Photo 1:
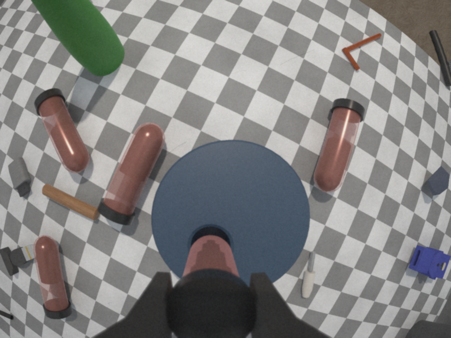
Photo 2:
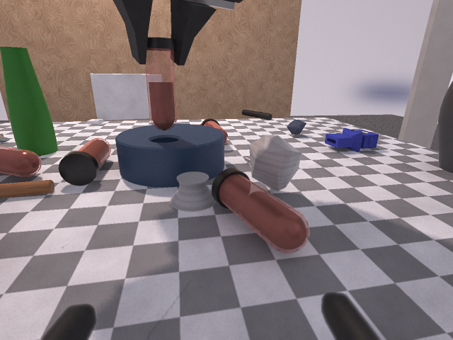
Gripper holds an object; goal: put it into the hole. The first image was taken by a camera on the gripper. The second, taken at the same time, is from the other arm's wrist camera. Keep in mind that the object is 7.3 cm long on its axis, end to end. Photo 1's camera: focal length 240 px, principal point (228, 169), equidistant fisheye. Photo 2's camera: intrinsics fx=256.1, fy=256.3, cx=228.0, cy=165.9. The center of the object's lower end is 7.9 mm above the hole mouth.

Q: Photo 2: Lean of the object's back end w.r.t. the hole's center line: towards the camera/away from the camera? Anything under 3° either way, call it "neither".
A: neither
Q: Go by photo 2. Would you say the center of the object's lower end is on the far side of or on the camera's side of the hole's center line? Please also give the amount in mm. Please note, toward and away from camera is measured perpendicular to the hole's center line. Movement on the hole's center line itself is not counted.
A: 0 mm
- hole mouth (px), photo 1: (210, 246)
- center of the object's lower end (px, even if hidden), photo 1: (210, 250)
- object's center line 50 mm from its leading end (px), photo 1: (210, 286)
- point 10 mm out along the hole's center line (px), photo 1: (210, 251)
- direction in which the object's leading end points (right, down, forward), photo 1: [-0.07, 0.04, 1.00]
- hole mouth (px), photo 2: (164, 138)
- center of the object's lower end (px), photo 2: (164, 130)
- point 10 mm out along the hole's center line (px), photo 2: (164, 127)
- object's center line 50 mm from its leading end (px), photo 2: (160, 70)
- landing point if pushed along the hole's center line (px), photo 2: (165, 138)
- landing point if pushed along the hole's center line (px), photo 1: (210, 246)
